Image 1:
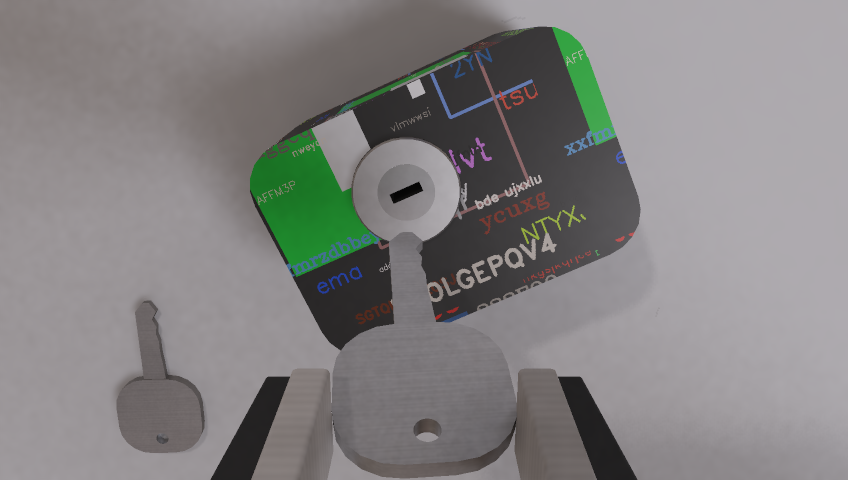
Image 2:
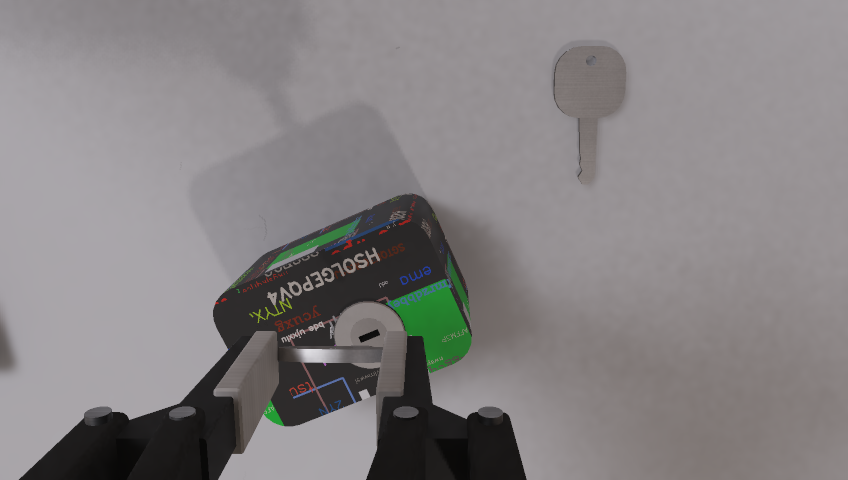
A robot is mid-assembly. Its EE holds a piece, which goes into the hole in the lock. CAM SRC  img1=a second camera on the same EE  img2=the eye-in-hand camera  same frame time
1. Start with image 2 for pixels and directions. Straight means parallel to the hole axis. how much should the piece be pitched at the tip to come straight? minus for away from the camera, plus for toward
+19°

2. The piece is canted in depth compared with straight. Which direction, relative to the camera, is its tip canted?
Away from the camera

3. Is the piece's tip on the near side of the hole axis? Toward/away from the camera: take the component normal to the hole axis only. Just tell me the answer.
Yes

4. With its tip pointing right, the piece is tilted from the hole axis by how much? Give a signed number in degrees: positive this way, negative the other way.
9

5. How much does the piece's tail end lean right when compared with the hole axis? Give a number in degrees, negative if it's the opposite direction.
-9

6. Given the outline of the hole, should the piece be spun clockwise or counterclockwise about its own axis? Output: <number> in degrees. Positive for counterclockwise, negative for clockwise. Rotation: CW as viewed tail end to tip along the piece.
23

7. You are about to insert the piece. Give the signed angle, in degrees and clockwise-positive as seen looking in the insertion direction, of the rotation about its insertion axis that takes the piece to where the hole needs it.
-23°
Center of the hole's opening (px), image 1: (406, 192)
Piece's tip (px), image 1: (406, 236)
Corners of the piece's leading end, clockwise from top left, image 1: (400, 232), (411, 231), (411, 240), (401, 241)
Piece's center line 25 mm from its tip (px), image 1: (415, 323)
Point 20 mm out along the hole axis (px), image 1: (407, 213)
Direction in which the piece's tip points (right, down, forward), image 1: [-0.08, -0.60, 0.80]
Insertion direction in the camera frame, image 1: [-0.03, -0.28, 0.96]
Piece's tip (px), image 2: (361, 348)
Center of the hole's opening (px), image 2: (369, 335)
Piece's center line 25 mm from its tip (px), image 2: (346, 351)
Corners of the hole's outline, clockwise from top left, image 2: (358, 336), (377, 329), (380, 334), (361, 342)
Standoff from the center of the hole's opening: 21.8 mm
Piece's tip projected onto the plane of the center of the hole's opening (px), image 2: (369, 324)
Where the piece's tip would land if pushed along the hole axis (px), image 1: (405, 210)
